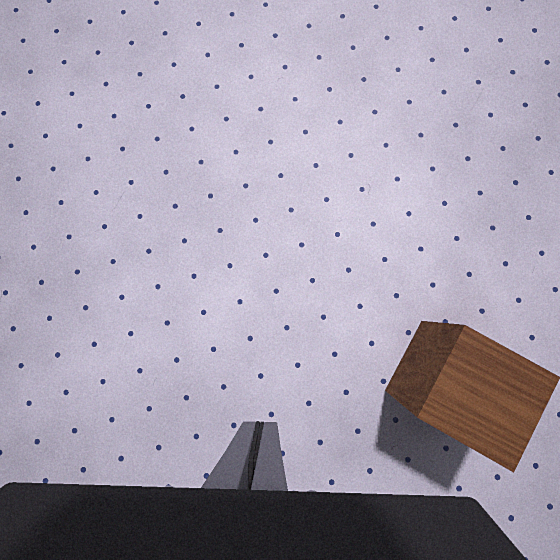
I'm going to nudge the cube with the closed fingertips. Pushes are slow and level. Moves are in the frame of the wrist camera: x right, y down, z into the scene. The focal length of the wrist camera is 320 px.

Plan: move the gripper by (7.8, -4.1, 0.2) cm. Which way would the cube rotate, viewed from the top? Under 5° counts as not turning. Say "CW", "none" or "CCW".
CW
